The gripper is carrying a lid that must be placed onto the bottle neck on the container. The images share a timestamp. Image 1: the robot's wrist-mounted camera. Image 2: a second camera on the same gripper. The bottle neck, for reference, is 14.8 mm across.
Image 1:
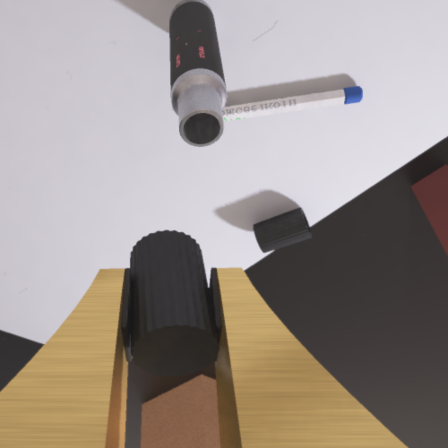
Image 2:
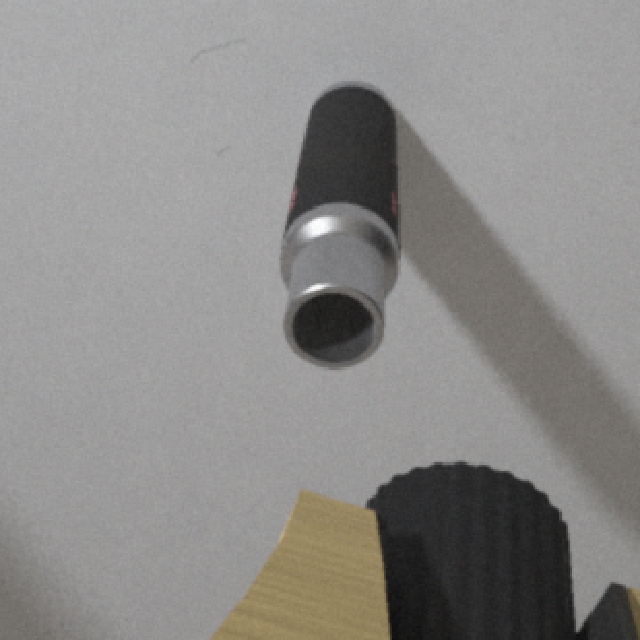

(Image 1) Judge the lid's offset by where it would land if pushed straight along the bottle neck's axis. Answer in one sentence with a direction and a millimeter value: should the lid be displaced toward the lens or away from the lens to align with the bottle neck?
It should be displaced 11 mm toward the lens.

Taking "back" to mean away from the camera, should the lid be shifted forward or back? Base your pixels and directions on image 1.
forward

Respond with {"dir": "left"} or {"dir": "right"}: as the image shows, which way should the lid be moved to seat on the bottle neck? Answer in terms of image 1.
{"dir": "right"}

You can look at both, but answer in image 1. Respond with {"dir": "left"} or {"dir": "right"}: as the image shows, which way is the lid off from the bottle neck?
{"dir": "left"}

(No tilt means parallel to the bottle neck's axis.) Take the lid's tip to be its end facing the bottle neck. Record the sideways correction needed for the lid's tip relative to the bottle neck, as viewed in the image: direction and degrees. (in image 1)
Right, 4.2°

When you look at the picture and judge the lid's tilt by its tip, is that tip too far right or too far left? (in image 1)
The tip is too far left.

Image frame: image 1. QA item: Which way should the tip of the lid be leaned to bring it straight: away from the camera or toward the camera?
The tip should be leaned 6.9° toward the camera.

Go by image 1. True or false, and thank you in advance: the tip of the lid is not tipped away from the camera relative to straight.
False

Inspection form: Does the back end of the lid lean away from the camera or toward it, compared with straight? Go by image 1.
The back end leans 6.9° toward the camera.
